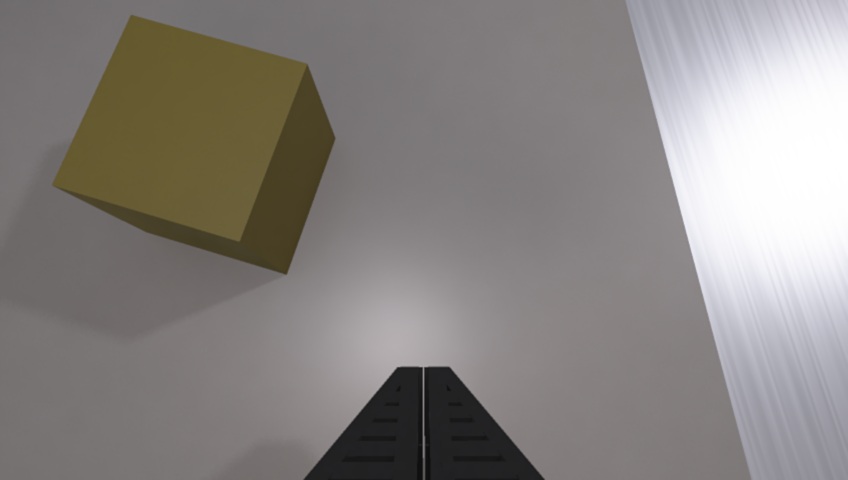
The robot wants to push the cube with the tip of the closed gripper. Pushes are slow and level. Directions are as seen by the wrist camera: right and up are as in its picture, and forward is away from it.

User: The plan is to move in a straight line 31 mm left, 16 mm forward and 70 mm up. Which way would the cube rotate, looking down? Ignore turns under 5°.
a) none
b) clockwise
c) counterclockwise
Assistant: c

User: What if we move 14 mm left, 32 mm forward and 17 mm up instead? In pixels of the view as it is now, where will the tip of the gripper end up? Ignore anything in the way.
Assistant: (371, 291)

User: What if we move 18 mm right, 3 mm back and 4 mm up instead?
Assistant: (509, 370)

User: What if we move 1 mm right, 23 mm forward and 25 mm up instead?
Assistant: (429, 259)

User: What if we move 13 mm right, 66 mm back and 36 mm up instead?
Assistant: (558, 175)

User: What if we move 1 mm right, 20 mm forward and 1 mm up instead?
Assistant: (428, 359)

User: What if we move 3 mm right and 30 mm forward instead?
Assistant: (436, 356)

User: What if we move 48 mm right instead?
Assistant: (651, 384)

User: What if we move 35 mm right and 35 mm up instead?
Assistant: (591, 217)
